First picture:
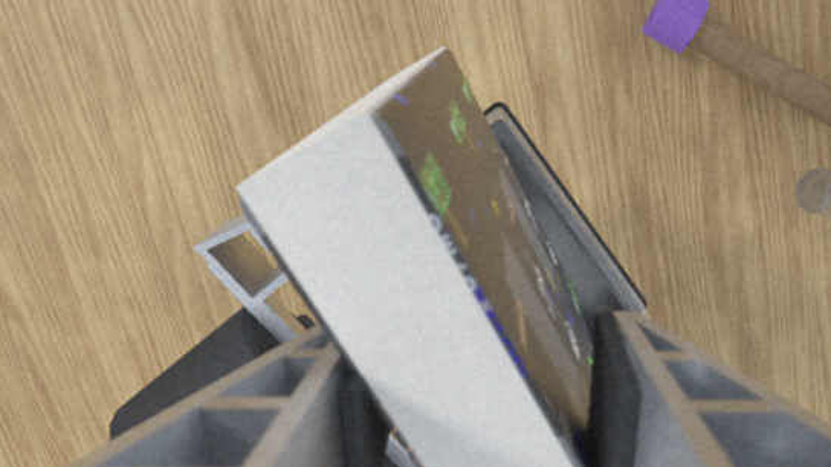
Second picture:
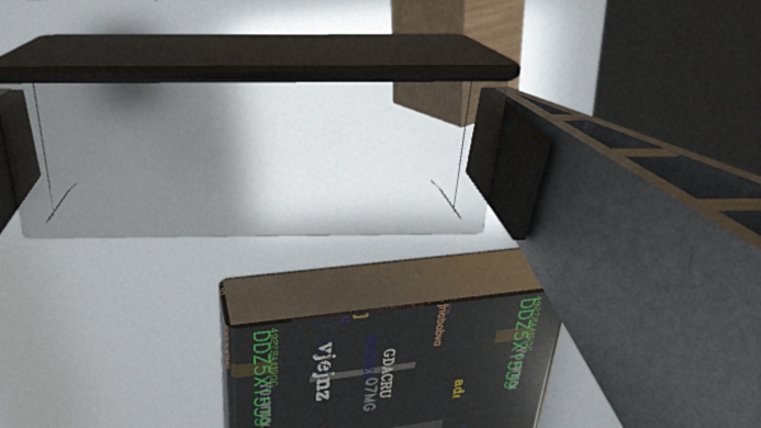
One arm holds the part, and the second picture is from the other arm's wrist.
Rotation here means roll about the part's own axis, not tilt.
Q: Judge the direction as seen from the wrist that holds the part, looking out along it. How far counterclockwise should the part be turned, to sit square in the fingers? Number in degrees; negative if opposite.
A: -29

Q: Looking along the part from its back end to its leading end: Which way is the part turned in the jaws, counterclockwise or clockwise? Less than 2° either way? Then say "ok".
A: Counterclockwise

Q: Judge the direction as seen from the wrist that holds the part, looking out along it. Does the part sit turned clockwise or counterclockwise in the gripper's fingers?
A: Counterclockwise

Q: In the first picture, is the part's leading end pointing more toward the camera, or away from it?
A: Away
